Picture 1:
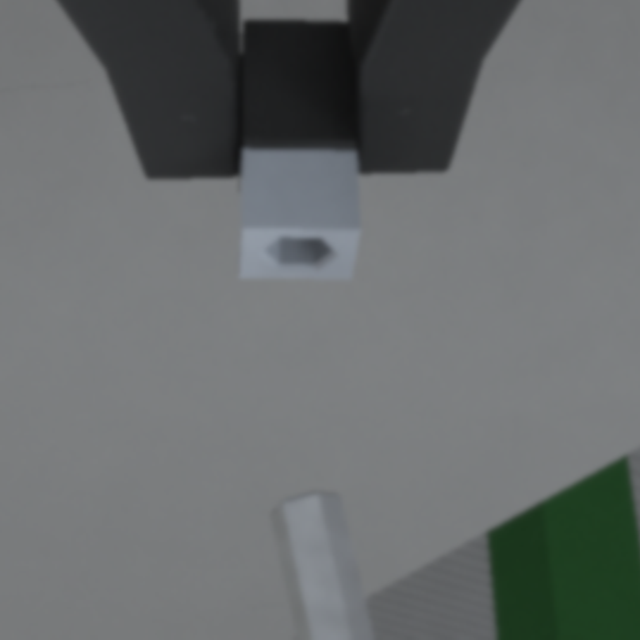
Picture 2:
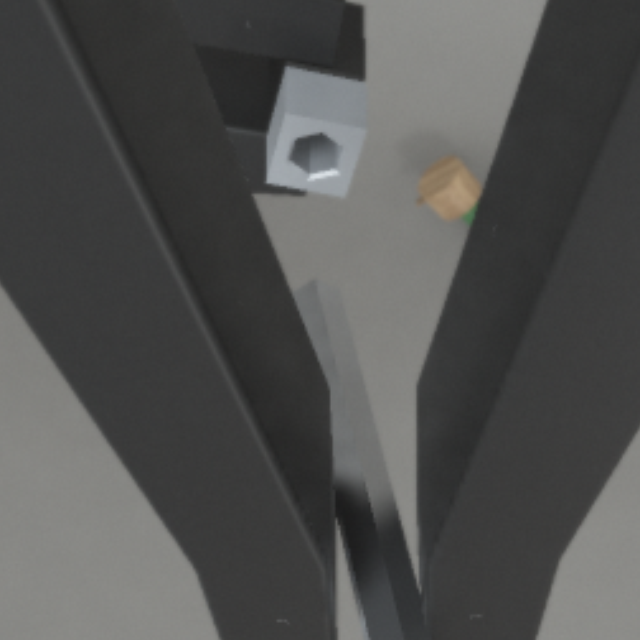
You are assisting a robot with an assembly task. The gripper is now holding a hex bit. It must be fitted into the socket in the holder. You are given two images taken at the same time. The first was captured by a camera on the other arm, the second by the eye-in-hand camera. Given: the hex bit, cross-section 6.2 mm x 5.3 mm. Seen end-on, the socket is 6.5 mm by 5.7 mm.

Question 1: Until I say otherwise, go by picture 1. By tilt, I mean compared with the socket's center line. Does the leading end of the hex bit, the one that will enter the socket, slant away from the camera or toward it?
toward
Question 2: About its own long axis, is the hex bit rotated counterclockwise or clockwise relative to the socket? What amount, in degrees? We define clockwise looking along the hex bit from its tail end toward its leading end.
Counterclockwise, 14°
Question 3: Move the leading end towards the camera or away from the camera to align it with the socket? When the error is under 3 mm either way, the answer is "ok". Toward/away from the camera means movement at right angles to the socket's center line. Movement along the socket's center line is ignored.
ok
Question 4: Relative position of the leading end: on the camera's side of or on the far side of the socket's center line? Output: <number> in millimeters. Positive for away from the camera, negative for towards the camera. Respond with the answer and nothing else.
-0.1
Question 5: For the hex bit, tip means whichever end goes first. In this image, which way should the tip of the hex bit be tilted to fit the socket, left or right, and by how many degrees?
Right, 12 degrees
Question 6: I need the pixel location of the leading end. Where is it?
[304, 500]
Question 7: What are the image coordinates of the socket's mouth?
[298, 254]
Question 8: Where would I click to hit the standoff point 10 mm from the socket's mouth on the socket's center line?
[300, 353]
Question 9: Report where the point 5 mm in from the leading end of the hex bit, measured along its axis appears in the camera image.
[317, 559]
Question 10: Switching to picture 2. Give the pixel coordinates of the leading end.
[315, 300]
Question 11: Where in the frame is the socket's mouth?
[316, 156]
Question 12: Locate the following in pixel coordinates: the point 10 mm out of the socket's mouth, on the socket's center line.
[316, 215]
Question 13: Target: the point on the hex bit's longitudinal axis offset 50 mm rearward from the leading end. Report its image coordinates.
[393, 623]
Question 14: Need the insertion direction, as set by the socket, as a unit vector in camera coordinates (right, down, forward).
[-0.03, -0.79, 0.61]
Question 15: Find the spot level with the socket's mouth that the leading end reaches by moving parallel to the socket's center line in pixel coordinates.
[315, 156]
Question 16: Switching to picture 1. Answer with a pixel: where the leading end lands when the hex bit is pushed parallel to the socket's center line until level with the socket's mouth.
[298, 254]
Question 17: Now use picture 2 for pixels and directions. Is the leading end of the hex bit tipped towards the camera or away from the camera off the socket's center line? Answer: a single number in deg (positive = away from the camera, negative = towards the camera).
11
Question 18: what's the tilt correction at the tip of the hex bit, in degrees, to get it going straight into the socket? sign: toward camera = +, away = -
+11°
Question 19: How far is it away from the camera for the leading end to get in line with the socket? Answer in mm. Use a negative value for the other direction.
0.0
